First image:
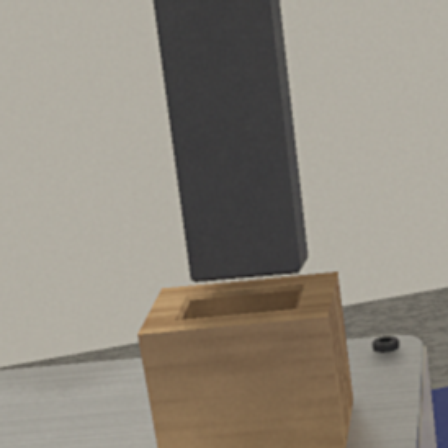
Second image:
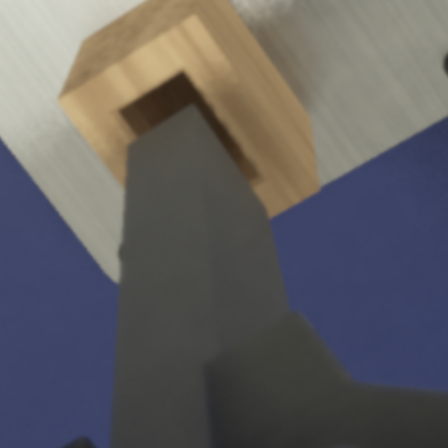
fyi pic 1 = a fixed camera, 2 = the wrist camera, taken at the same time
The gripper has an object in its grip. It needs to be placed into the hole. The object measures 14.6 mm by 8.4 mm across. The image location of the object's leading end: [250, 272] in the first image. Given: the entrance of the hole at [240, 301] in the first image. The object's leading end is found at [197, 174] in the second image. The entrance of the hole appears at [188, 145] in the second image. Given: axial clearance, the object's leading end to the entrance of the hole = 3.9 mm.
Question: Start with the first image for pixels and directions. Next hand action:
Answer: Swing the object's rear end 6° toward the viewer, pivoting on its tip. Move the object 1.9 mm to the left. Then slide it straight in.
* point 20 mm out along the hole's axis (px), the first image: [218, 154]
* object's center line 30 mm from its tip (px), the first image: [222, 40]
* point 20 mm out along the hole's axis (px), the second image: [176, 242]
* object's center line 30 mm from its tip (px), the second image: [213, 335]
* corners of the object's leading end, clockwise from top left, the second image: [134, 143], [191, 107], [259, 205], [203, 240]
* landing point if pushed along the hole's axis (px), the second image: [199, 158]
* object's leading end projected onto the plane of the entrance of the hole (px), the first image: [254, 300]

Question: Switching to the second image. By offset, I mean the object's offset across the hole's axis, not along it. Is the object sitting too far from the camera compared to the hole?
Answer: Yes

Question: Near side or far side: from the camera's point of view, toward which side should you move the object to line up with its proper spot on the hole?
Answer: Near side
